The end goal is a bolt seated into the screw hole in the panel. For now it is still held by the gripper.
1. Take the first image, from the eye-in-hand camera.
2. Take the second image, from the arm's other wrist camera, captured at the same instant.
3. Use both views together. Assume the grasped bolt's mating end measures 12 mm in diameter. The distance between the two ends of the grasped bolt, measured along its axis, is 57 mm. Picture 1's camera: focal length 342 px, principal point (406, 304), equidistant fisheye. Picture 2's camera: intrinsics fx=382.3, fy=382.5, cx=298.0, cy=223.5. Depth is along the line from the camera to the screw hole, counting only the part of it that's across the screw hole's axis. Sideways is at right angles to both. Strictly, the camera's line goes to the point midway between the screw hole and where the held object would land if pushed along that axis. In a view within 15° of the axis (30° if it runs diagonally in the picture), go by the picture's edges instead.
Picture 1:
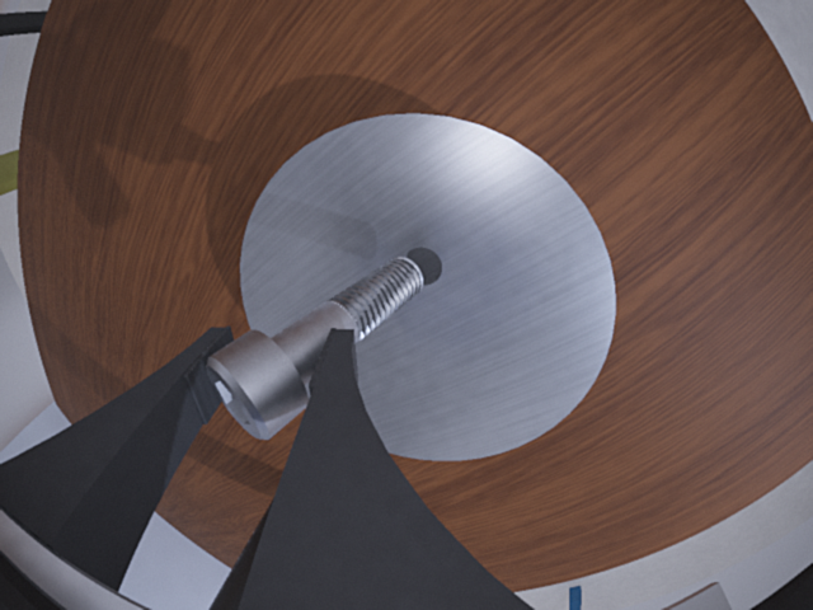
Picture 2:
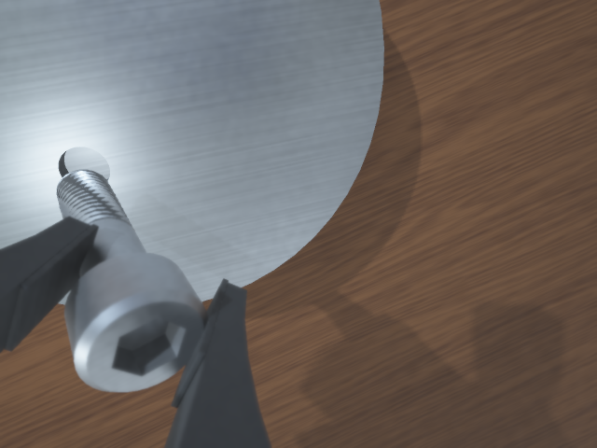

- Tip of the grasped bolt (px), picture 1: (405, 276)
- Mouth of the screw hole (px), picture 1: (422, 266)
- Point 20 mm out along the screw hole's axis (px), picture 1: (406, 294)
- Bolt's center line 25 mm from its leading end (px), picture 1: (344, 320)
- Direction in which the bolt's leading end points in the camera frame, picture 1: [0.56, -0.46, 0.69]
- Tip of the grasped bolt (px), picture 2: (83, 190)
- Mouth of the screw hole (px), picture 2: (84, 169)
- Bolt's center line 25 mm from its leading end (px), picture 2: (104, 240)
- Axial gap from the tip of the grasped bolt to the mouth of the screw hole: 1.06 cm
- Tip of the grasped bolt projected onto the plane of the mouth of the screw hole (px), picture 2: (93, 176)
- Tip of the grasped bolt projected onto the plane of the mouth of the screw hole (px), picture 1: (414, 262)
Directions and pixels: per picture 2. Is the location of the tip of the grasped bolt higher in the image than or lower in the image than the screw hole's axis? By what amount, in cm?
Lower, 0.20 cm
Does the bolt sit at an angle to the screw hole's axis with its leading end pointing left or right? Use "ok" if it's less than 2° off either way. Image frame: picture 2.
Left
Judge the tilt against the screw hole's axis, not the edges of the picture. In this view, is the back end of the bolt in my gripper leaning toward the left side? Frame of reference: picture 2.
No
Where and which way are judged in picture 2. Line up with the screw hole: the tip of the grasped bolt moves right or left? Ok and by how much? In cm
Left, 0.17 cm
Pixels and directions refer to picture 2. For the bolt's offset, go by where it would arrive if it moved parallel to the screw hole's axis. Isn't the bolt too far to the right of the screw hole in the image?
Yes
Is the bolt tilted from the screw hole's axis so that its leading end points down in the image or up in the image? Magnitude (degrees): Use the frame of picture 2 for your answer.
Up, 5°
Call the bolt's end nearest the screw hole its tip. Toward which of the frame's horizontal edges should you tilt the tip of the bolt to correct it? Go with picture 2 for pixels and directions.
Toward the bottom edge
